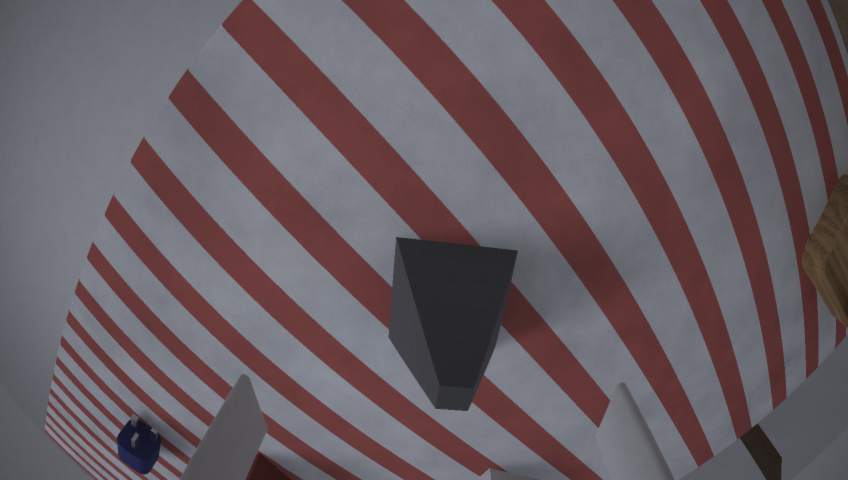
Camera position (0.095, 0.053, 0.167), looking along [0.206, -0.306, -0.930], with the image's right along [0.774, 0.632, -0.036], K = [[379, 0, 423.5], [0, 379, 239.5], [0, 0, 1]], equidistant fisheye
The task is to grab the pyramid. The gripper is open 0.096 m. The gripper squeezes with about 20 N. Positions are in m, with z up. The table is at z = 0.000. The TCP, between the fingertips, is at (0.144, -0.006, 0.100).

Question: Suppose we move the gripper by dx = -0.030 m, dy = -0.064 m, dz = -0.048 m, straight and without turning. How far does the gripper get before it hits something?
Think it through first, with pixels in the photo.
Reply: Path of the gripper's tip: (431, 420) to (284, 373)
Height above the table: 0.100 m to 0.053 m
After 0.052 m, a finger hits the pyramid at (467, 387).
Answer: About 0.052 m

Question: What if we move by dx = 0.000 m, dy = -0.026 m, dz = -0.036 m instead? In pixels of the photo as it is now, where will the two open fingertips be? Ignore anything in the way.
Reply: (267, 372) and (517, 384)

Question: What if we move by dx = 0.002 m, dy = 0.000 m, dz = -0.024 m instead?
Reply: (290, 355) and (583, 361)

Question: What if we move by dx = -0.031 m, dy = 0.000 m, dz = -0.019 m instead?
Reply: (200, 304) and (520, 319)

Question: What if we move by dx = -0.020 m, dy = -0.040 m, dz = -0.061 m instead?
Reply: (240, 327) and (452, 340)
